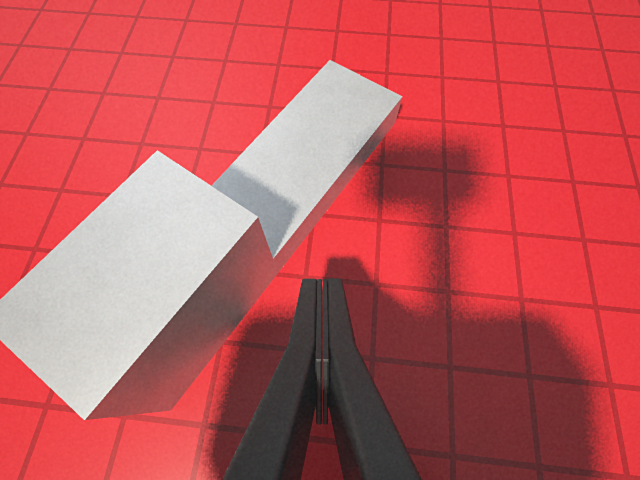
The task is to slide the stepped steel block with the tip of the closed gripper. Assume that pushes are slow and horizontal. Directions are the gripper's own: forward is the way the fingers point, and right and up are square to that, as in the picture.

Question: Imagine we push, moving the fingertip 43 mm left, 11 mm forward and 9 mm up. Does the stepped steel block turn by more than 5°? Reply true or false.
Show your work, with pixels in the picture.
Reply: The push goes from (322, 307) to (198, 265).
In the picture, it goes mostly left.
The center of mass is at (221, 238). Projected to the push's height, it's at (218, 234).
The push's line passes below the center of mass.
Pushing left, below the center of mass, turns it clockwise.
Answer: true

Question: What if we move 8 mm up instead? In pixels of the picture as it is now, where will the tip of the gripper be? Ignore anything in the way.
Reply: (322, 286)

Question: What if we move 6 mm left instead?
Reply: (303, 306)

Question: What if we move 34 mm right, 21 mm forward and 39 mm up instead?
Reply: (423, 174)

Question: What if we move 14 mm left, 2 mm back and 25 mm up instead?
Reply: (273, 241)

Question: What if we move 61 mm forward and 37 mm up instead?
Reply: (322, 151)
